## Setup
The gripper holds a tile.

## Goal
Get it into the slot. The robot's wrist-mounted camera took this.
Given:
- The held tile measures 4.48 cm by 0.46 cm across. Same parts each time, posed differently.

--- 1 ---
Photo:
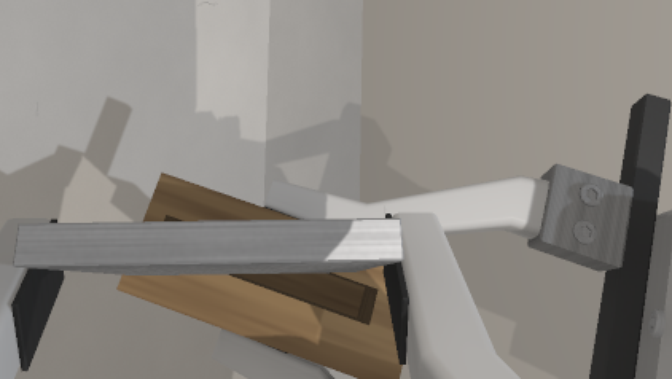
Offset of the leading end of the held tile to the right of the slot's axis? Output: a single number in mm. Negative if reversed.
-4
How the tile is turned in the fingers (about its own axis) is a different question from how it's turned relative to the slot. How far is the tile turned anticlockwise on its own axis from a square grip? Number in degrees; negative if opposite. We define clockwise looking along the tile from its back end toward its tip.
0
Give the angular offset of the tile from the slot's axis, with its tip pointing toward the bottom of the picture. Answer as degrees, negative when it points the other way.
1
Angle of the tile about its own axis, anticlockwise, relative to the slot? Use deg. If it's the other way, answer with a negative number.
19
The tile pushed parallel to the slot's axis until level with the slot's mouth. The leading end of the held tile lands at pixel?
(246, 261)
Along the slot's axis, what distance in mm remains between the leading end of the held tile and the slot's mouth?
Hard to tell from nearly end-on: about 0 to 11 mm. A side view would settle it.

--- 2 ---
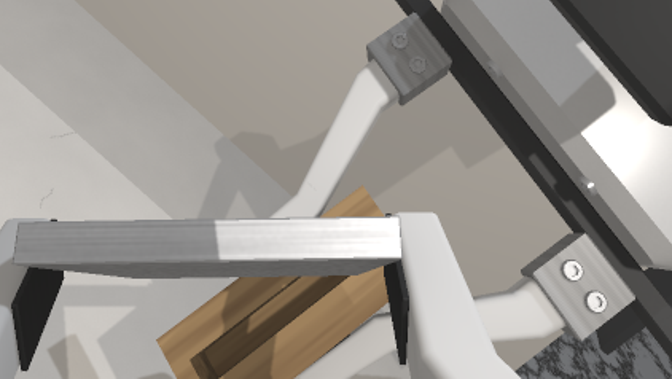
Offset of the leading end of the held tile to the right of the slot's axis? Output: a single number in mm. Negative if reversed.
-7
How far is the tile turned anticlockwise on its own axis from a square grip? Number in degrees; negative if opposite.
0
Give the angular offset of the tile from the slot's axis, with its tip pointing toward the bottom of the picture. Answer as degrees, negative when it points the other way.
0
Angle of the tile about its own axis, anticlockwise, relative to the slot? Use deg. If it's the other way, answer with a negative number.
-34
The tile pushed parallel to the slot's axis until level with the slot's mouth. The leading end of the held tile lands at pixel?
(254, 269)
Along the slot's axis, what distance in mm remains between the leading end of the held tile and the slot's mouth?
Hard to tell from nearly end-on: about 16 to 36 mm. A side view would settle it.

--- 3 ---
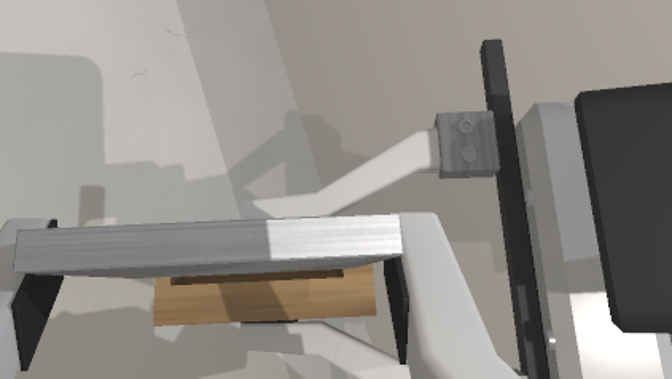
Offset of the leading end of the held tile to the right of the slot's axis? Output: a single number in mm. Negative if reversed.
0
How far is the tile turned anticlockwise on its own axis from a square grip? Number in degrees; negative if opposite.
2
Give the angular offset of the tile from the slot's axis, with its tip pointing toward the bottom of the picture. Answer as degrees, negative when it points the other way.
0
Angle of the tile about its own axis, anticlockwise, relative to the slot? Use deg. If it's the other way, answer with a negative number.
0
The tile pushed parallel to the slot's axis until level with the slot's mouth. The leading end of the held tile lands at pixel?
(256, 267)
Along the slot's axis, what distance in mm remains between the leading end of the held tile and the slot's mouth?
Hard to tell from nearly end-on: about 43 to 65 mm. A side view would settle it.

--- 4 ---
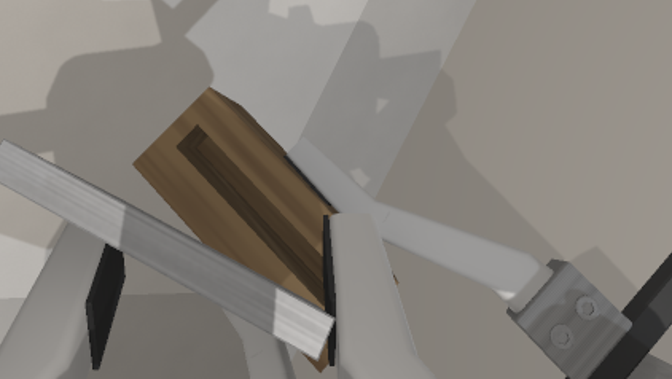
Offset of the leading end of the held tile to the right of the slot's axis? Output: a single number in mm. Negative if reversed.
-8
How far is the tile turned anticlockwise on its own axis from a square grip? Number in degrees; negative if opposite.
-27
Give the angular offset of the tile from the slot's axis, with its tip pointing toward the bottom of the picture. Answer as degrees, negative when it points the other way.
9
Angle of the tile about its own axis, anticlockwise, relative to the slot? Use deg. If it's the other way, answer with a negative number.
19
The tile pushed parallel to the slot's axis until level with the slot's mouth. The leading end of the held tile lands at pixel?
(219, 255)
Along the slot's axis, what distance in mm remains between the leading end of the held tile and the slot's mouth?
Hard to tell from nearly end-on: about 1 to 19 mm. A side view would settle it.

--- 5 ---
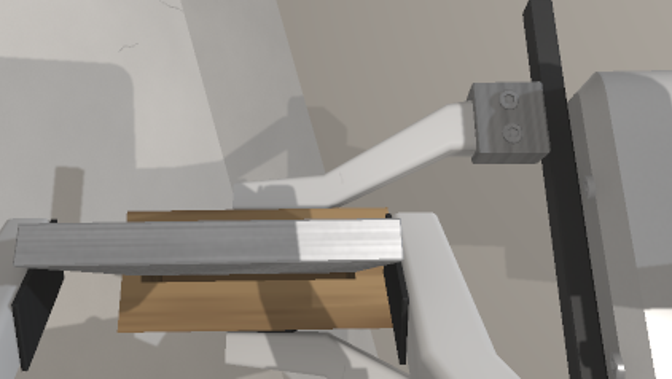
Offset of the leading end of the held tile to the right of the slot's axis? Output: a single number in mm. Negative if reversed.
0
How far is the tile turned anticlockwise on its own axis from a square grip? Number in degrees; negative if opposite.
0
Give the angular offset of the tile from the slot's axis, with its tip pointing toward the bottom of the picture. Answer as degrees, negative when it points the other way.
0
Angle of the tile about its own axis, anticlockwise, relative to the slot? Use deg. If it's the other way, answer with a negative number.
0
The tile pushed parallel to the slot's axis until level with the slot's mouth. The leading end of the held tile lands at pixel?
(248, 263)
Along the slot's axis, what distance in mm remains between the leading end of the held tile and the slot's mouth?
Hard to tell from nearly end-on: about 3 to 21 mm. A side view would settle it.

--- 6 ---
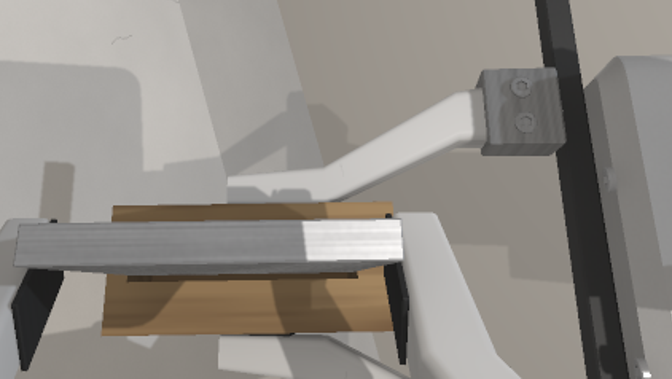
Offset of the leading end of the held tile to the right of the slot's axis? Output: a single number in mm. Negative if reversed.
0
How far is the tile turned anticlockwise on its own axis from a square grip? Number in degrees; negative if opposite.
0
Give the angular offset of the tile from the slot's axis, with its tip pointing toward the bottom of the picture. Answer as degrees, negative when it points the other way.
0
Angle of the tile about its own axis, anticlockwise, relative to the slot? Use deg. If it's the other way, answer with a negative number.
0
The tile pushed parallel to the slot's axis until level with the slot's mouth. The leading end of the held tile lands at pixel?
(243, 261)
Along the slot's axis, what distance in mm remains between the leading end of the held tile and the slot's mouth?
Hard to tell from nearly end-on: about 0 to 8 mm. A side view would settle it.

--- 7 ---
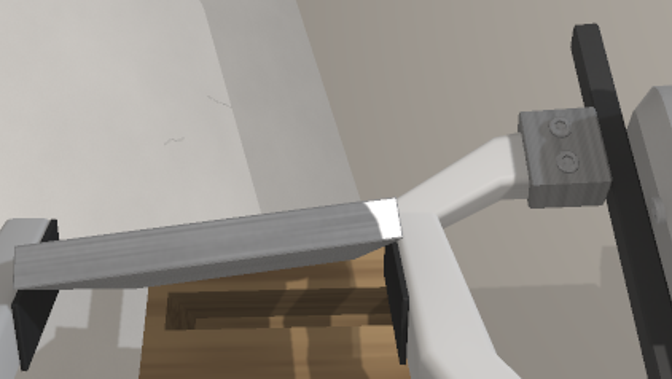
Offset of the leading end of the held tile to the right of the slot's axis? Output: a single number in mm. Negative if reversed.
-7
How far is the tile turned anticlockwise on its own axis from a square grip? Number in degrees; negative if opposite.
6
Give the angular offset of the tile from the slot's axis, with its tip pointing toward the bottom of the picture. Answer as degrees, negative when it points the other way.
-11
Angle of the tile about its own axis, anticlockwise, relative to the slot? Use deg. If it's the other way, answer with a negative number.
6
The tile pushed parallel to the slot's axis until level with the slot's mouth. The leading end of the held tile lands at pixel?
(247, 265)
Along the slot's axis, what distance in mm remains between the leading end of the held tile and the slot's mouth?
Hard to tell from nearly end-on: about 0 to 11 mm. A side view would settle it.

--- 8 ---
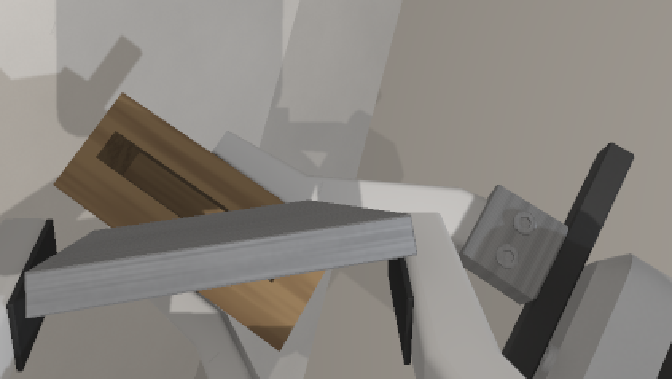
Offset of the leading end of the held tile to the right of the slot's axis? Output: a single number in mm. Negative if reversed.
4
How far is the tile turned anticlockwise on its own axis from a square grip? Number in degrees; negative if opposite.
7
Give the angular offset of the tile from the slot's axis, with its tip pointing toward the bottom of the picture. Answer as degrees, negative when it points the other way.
-7
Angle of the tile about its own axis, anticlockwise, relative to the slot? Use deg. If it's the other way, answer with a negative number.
40
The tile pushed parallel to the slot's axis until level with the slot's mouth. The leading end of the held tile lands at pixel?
(207, 228)
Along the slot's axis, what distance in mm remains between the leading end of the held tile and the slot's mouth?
Hard to tell from nearly end-on: about 0 to 13 mm. A side view would settle it.
